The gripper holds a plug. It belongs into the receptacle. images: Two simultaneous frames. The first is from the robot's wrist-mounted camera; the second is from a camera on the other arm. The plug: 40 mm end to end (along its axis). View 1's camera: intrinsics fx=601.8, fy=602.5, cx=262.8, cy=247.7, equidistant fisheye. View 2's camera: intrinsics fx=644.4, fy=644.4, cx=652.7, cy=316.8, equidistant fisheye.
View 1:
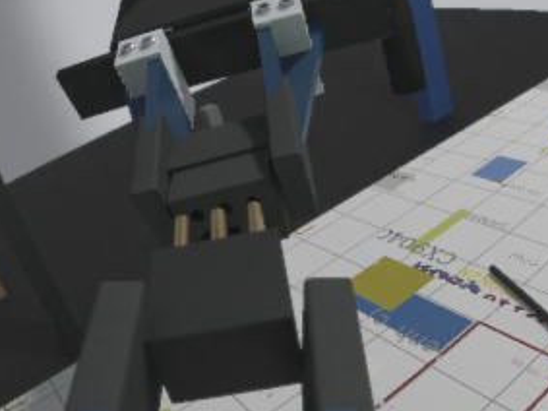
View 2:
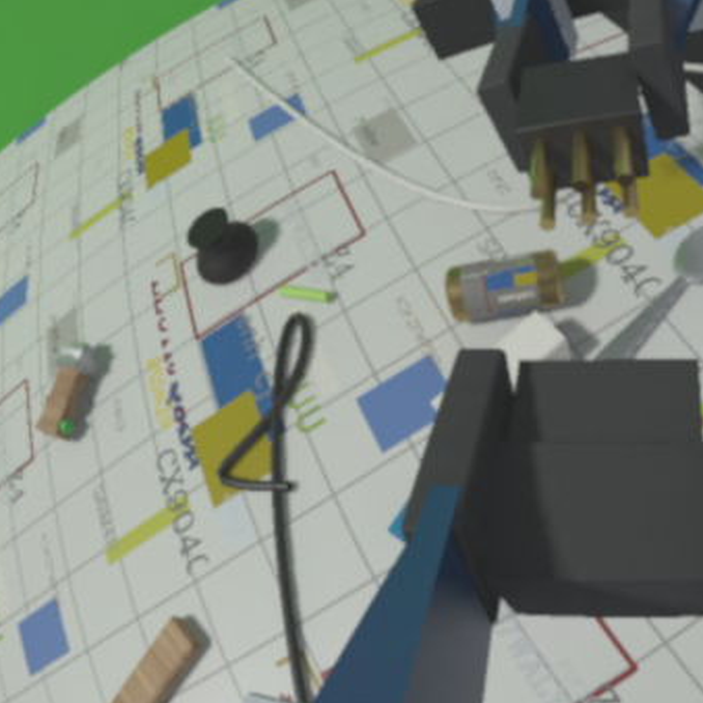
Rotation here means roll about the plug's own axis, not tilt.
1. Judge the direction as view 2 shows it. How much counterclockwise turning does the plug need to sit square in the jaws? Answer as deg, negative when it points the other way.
8

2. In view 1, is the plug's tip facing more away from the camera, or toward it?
Away

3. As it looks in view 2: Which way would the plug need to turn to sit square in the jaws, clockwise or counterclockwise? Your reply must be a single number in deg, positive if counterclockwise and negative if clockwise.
8

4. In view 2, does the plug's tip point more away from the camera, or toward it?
Toward
